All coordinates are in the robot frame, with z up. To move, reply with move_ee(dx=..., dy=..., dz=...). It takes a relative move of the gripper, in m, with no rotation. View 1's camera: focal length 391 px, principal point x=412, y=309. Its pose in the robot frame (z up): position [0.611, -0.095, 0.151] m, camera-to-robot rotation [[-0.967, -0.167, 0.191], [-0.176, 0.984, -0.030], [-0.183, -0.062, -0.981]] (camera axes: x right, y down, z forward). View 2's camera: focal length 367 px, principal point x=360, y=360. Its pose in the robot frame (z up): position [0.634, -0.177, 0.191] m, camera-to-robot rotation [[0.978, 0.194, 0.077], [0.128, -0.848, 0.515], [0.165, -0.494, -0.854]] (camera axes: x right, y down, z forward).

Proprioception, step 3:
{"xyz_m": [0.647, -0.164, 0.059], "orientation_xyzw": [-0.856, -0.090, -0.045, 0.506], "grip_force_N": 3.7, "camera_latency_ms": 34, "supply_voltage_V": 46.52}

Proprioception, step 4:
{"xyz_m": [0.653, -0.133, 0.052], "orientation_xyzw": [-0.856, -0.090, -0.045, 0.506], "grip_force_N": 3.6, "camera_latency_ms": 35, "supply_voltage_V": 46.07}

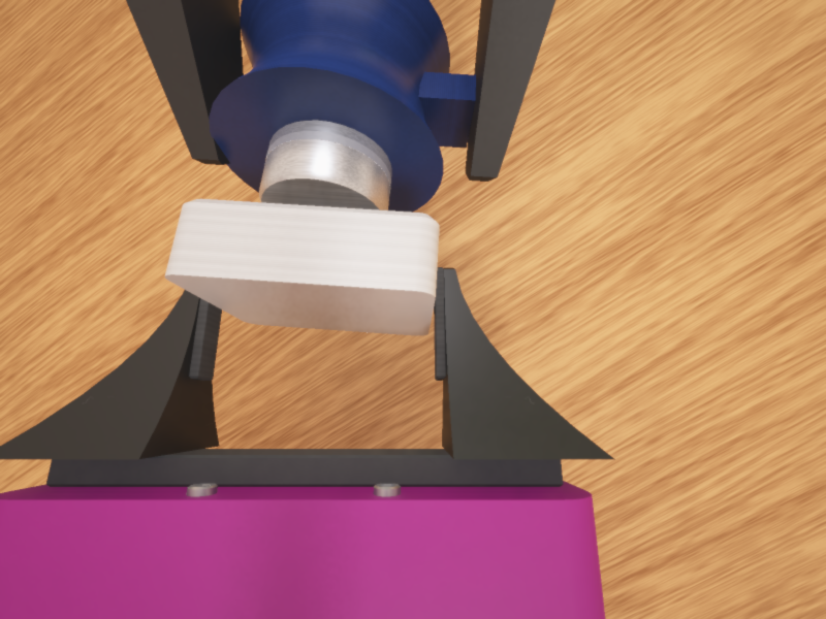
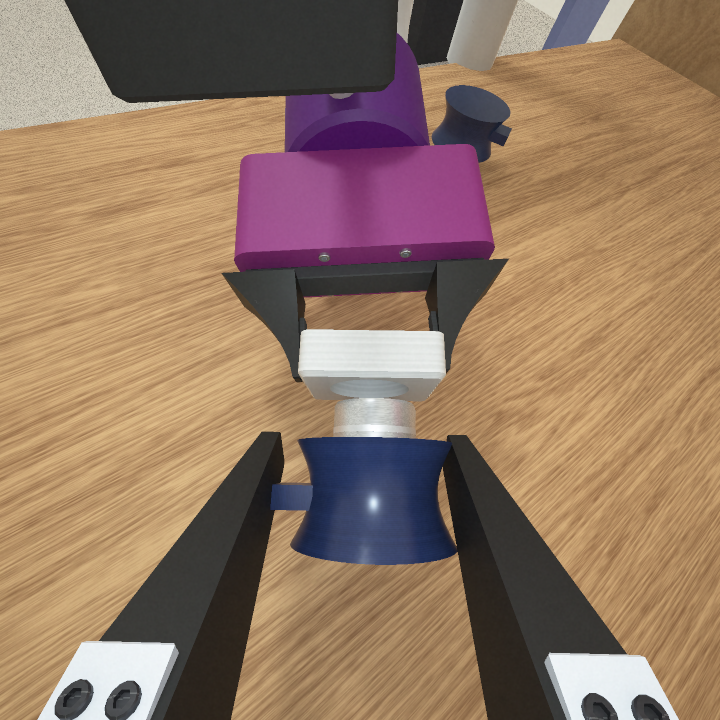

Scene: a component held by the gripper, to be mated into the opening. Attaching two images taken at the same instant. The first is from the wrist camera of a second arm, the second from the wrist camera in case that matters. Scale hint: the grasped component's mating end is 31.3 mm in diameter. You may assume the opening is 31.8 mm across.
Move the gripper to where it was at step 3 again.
move_ee(dx=-0.006, dy=-0.031, dz=0.007)
